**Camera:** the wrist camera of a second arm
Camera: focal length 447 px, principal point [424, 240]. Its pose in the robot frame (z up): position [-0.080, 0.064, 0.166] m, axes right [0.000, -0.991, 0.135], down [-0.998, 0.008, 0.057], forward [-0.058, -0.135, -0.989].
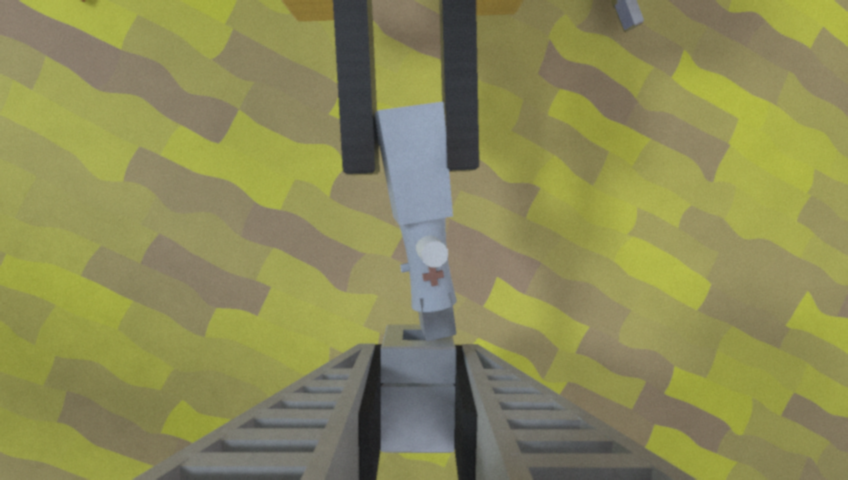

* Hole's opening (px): [418, 334]
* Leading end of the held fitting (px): [438, 332]
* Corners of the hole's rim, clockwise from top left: [403, 329], [433, 329], [434, 340], [402, 340]
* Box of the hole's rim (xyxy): [402, 329, 434, 340]
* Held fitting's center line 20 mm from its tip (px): [425, 245]
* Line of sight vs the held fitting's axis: 65°
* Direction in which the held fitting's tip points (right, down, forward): [0.14, 0.96, 0.23]

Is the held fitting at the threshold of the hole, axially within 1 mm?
Yes
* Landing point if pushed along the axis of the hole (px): [438, 336]

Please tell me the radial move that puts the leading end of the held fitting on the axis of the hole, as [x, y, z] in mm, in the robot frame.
[0.1, 4.3, -1.3]

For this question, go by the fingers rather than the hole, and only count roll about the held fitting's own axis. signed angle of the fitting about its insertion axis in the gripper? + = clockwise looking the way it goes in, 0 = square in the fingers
-10°

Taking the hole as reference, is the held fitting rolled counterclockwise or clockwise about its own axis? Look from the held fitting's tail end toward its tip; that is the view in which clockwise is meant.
Counterclockwise

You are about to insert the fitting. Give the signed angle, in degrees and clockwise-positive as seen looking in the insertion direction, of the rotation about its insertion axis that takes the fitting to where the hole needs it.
+10°

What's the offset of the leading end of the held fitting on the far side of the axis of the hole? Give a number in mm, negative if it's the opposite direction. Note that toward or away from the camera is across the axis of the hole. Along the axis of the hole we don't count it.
-1

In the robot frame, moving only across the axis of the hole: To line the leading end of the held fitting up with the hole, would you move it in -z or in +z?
-z

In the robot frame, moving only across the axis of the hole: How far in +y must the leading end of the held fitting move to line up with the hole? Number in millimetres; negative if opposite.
4

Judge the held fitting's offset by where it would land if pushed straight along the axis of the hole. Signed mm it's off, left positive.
-4 mm

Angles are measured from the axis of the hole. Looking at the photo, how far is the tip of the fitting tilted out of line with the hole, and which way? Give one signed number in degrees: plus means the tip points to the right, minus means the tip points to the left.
8°

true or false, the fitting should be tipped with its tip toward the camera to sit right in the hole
true

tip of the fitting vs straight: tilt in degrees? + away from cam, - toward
+6°
